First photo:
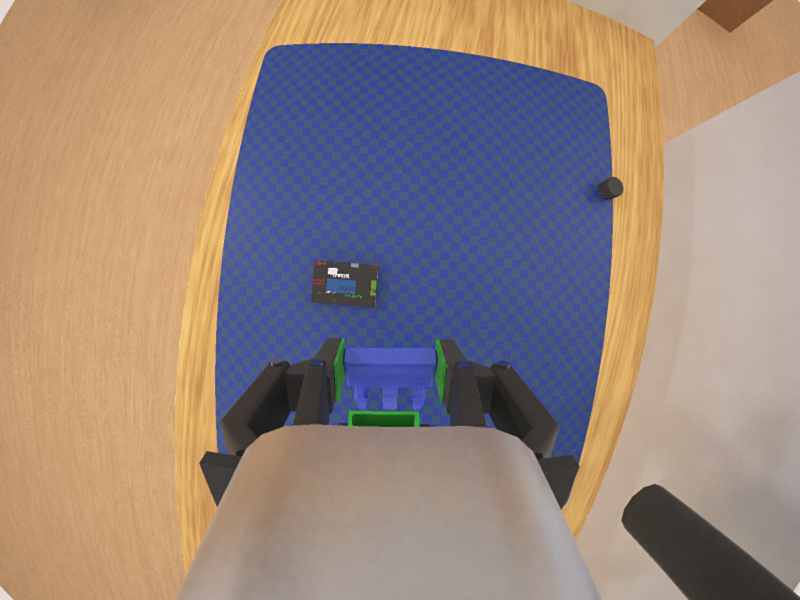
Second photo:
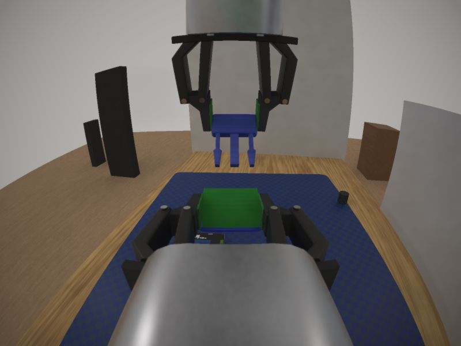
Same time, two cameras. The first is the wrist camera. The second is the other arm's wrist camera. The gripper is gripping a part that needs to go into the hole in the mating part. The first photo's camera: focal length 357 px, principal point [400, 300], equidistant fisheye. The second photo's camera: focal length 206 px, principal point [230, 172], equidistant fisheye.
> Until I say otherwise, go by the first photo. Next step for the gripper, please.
Move the part 3.4 mm left and 1.1 mm toward the camera. Then push it straight in.

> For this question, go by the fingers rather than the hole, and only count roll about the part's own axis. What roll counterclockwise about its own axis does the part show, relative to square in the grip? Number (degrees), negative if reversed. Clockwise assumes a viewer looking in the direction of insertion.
0.0
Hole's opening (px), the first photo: [383, 420]
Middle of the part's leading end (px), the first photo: [389, 404]
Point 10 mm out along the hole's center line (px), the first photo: [383, 413]
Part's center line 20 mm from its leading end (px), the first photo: [390, 387]
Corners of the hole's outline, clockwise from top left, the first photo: [352, 413], [415, 414], [415, 426], [351, 426]
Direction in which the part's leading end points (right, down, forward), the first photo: [-0.03, 0.66, 0.75]
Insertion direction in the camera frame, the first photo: [-0.03, 0.66, 0.75]
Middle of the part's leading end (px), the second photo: [234, 165]
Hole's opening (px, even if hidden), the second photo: [230, 190]
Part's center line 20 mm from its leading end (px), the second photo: [234, 143]
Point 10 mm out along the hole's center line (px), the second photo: [230, 177]
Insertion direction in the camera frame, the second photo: [0.00, 0.95, -0.32]
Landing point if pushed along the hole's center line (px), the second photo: [234, 190]
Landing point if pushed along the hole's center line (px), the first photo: [389, 418]
